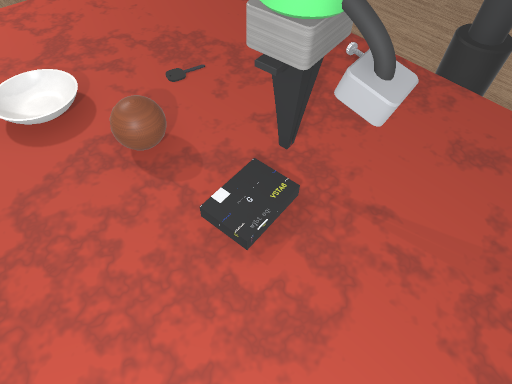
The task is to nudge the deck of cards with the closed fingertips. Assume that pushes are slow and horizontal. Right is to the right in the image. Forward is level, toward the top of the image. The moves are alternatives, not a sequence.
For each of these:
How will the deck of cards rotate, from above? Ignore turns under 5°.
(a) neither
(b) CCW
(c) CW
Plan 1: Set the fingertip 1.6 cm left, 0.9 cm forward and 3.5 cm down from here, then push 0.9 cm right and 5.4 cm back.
c
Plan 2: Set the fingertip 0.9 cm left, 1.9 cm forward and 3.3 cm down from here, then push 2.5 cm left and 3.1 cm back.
b
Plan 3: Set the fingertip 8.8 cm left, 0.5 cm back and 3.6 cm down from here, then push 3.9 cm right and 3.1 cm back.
a
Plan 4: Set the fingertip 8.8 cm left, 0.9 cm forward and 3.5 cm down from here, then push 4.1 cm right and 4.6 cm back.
a
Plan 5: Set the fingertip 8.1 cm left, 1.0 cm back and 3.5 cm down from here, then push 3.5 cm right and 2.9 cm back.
a
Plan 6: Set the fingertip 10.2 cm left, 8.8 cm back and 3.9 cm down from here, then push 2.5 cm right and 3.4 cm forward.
c
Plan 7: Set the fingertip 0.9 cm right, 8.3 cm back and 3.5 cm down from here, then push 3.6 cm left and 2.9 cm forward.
a
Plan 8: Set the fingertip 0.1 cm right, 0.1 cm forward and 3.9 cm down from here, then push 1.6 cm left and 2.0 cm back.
a
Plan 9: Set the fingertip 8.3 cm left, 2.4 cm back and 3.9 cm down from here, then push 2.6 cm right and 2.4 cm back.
b
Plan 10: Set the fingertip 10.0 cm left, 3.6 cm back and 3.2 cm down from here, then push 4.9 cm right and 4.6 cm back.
b
